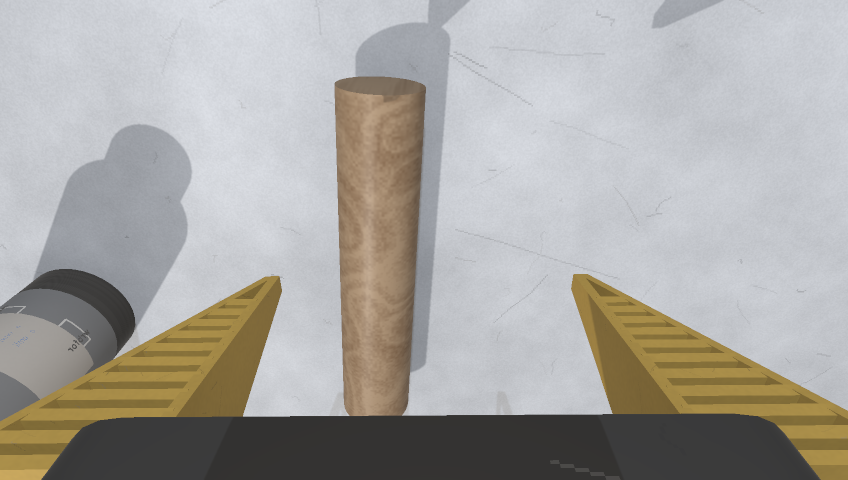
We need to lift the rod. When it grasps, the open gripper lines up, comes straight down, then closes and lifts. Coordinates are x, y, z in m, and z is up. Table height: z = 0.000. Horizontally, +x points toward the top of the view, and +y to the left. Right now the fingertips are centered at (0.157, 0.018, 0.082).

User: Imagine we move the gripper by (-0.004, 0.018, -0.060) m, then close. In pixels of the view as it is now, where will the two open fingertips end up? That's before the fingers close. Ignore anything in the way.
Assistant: (275, 197) and (471, 195)

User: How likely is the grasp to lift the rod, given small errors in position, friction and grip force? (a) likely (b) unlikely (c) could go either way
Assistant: c

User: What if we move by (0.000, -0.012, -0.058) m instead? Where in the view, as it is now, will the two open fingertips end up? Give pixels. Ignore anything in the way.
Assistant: (361, 187) and (562, 185)

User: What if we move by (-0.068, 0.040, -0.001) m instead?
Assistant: (180, 472) and (404, 471)
